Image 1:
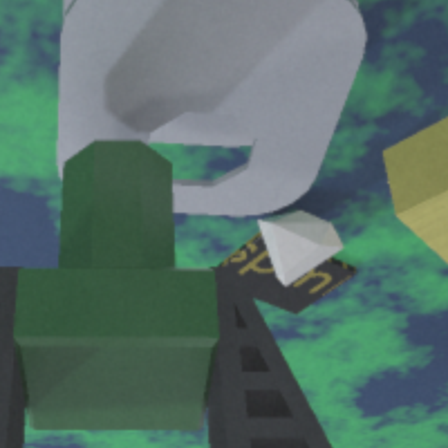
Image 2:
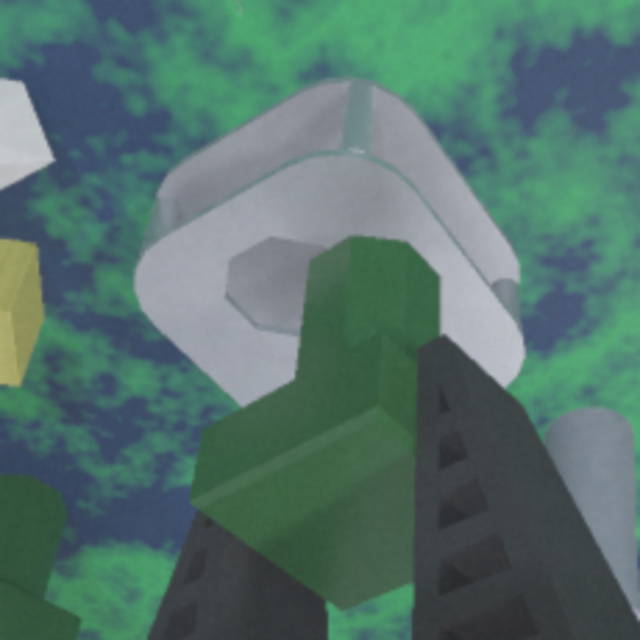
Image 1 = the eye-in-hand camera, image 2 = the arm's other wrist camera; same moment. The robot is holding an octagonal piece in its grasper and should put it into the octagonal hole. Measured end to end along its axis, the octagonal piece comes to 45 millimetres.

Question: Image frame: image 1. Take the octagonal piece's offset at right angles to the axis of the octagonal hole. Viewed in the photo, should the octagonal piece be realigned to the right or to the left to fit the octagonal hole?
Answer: Right
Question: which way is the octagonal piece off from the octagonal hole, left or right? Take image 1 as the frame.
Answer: left
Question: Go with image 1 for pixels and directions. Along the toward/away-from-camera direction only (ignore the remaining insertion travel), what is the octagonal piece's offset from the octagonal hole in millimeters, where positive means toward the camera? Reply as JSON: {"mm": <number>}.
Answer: {"mm": 3.1}
